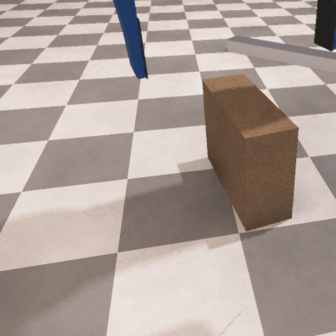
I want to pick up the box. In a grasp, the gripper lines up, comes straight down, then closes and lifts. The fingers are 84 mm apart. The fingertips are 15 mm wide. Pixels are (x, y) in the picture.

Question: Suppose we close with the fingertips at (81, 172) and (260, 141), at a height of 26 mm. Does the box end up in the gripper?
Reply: No.
